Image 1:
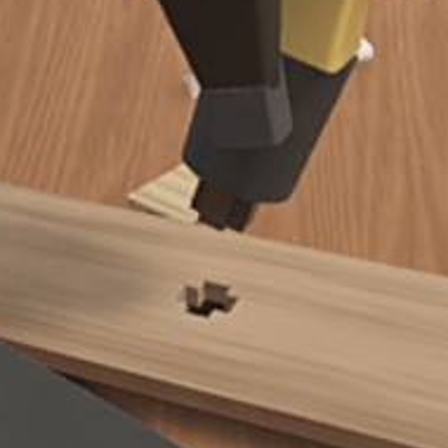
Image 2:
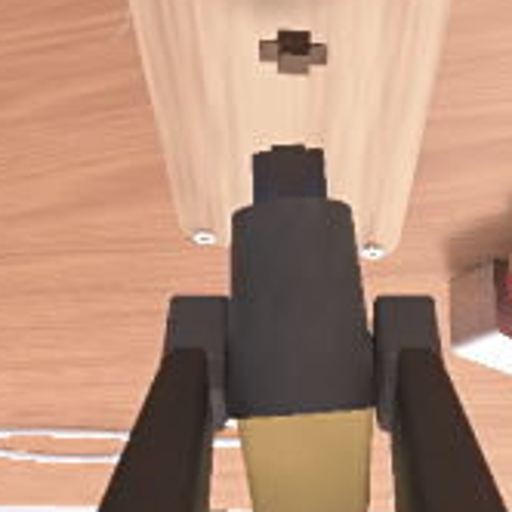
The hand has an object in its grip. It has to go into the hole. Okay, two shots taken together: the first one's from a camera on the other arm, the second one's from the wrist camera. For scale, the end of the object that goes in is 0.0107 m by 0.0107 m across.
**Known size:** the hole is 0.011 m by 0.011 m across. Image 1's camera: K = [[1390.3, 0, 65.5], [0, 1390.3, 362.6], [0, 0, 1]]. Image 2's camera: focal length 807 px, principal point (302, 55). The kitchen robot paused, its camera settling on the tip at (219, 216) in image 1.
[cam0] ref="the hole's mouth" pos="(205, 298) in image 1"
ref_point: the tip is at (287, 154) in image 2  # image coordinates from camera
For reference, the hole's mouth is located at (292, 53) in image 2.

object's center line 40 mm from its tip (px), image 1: (299, 8)
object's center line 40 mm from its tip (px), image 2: (306, 450)
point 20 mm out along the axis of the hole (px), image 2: (279, 158)
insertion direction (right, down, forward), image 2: [0.09, -0.77, 0.63]
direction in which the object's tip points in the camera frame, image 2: [-0.07, -0.92, 0.39]
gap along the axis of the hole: 18 mm
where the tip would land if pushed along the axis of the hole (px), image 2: (298, 62)
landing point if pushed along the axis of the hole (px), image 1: (219, 298)
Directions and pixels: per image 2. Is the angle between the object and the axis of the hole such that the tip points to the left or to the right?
left
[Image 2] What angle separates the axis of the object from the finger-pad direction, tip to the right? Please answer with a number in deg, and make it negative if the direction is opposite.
-4.0
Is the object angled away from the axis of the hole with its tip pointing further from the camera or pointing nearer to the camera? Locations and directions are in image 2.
nearer
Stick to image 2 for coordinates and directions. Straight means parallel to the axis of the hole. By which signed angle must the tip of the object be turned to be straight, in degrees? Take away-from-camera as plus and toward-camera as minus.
+15.7°
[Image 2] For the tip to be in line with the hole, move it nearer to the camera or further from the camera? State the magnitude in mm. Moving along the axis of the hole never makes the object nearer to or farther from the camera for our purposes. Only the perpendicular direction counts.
nearer, 2 mm
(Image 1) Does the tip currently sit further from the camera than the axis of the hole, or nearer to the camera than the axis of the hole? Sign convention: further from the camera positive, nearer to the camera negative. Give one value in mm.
0
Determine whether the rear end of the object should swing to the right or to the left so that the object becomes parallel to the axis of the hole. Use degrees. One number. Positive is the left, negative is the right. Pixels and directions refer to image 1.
18.5
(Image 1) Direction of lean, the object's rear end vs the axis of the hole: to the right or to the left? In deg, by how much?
right, 18.5°
